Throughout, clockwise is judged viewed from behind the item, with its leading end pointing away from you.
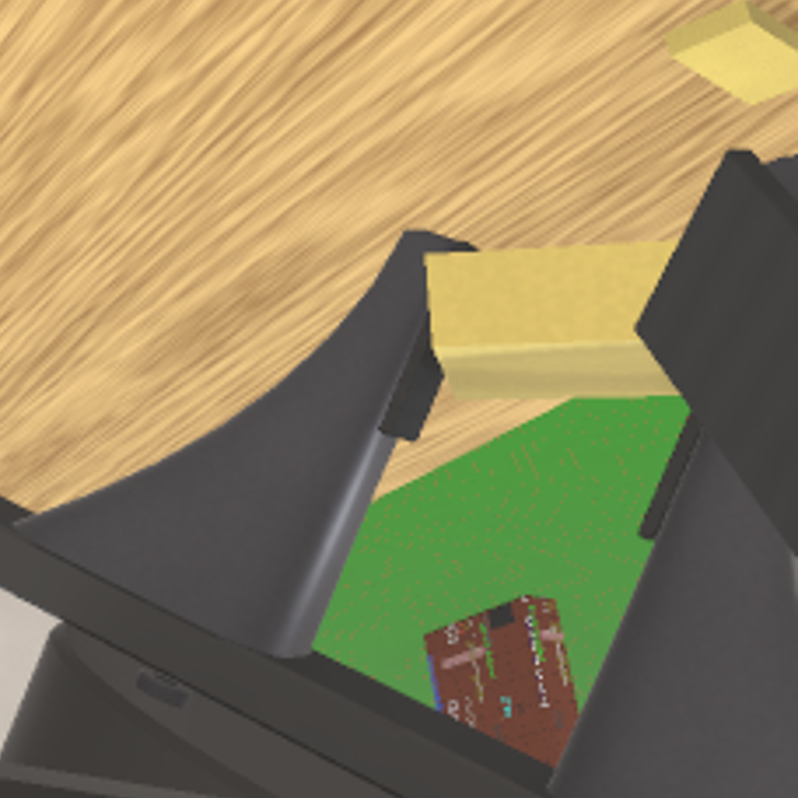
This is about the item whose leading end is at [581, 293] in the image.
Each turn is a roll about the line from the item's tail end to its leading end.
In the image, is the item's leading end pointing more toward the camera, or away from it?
Toward

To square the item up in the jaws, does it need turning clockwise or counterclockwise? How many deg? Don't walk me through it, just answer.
25° counterclockwise

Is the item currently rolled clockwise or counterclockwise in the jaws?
Clockwise
